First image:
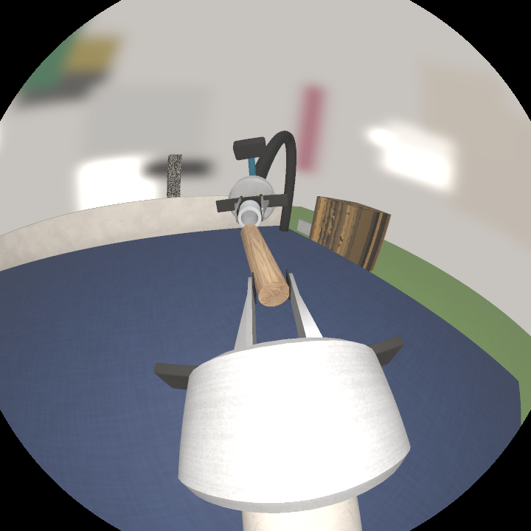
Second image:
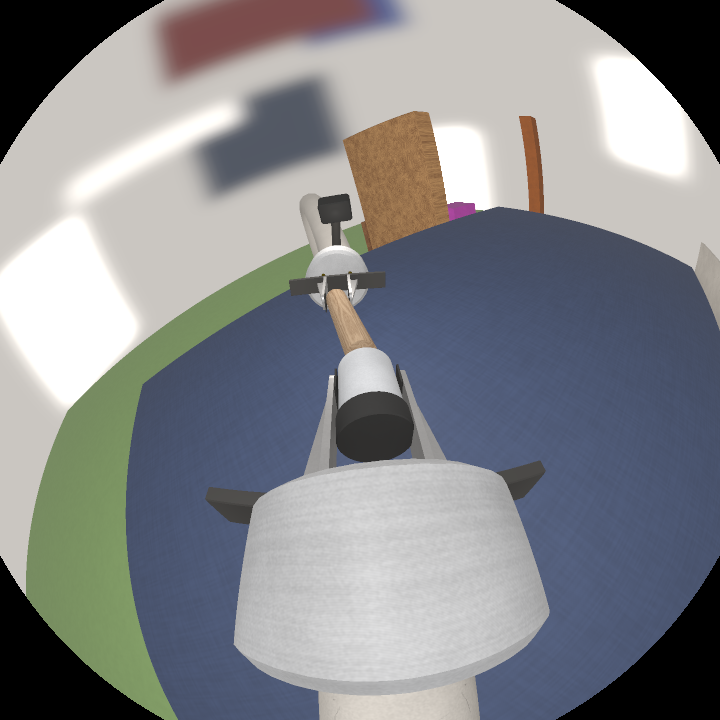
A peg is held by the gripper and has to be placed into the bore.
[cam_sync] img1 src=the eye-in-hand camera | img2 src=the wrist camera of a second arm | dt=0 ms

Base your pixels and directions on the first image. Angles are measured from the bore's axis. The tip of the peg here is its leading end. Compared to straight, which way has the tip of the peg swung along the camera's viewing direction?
Away from the camera

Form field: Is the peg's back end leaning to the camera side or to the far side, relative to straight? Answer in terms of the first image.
The back end leans 2° to the camera side.

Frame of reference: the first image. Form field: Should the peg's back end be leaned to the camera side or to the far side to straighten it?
The back end should be leaned 2° to the far side.

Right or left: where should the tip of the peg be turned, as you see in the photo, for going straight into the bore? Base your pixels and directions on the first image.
right

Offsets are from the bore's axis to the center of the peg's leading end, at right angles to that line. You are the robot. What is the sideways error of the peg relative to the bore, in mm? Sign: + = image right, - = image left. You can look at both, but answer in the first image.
+1 mm

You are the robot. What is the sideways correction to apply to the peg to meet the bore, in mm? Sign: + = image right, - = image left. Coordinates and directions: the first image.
-1 mm

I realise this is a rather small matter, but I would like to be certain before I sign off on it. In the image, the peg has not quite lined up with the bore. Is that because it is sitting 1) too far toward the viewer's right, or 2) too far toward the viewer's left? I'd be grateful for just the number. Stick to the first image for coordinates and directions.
1

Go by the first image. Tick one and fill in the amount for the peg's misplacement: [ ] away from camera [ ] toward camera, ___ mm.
Away from camera, 8 mm
